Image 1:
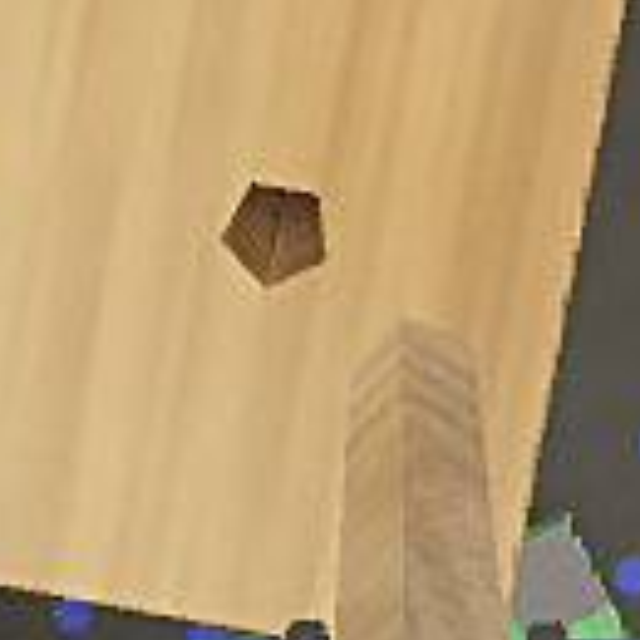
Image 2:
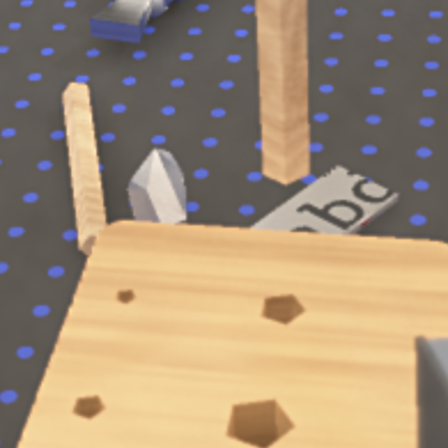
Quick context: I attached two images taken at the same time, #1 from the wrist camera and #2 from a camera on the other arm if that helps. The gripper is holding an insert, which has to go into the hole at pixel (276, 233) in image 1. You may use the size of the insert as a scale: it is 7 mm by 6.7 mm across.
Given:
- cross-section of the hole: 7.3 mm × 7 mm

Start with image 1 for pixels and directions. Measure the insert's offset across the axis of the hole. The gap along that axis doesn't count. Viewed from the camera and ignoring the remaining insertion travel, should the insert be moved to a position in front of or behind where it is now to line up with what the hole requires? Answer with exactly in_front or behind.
in_front
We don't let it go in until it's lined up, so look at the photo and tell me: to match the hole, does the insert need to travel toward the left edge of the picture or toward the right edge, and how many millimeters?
Toward the left edge, 9.1 mm
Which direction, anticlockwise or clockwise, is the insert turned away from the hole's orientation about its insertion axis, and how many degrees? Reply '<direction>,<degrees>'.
clockwise,13
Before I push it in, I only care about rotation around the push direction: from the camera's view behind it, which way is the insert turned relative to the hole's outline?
Clockwise
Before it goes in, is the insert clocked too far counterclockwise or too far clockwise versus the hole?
clockwise
